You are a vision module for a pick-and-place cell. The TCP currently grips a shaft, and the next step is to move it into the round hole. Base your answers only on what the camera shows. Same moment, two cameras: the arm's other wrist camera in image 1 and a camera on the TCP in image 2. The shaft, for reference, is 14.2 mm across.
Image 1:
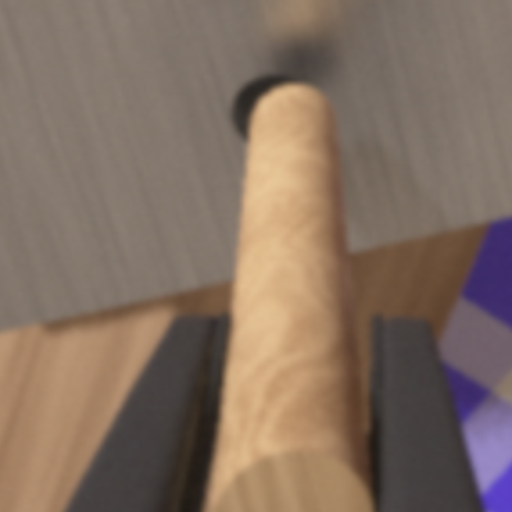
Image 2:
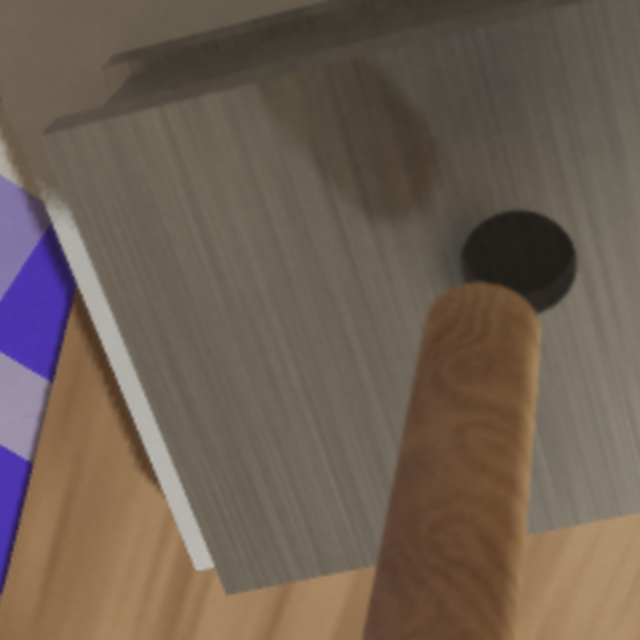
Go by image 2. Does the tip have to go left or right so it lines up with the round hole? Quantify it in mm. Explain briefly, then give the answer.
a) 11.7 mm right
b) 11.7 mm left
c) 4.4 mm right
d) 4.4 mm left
Tip at (482, 331), round hole at (518, 264)
Gap along the axis ≈ 11.1 mm
Pushed straight in, it lands at (483, 292)
Its miss has a component of 34.7 px left
Scale that way ≈ 7.82 px/mm
Offset = 34.7 / 7.82 = 4.4 mm
Answer: c
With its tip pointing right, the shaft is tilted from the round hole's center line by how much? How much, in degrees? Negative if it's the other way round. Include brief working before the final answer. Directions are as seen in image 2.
Tip at (482, 331)
30 mm back along its center line: (459, 498)
If it were straight, that would be at (477, 465)
The difference has a component of 18.3 px left
At about 9.73 px/mm, that's 18.3 / 9.73 = 1.9 mm
Its tail end leans asin(1.9 / 30) = 4° that way, so its tip points right
Answer: 4
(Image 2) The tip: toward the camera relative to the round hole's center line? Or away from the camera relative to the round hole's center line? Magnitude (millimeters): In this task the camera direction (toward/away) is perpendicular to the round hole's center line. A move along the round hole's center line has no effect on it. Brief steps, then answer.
Image 2: tip at (482, 331), round hole at (518, 264)
Image 1: tip at (294, 126), round hole at (273, 113)
Let g be the gap along the axis, d the offset away from image 2's camera, and s the offset to the right in image 2
s ≈ -4.4 mm
In image 2 it looks 8.0 mm out along the axis: 0.41 g + 0.91 d + 0.03 s = 8.0
In image 1 it looks 1.7 mm out along the axis: 0.5 g - 0.86 d + 0.13 s = 1.7
Solving: g = 11.2 mm, d = 3.9 mm
Answer: 3.9 mm away
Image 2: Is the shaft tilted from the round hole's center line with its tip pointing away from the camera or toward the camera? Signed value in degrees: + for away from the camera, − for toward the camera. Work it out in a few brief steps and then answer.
Tip at (482, 331)
30 mm back along its center line: (459, 498)
If it were straight, that would be at (477, 465)
The difference has a component of 35.1 px away from the camera
At about 8.22 px/mm, that's 35.1 / 8.22 = 4.3 mm
Its tail end leans asin(4.3 / 30) = 8° that way, so its tip points toward the camera
Answer: -8
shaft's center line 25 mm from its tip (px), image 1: (294, 194)
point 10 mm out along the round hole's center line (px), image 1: (268, 143)
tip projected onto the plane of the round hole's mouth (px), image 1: (298, 93)
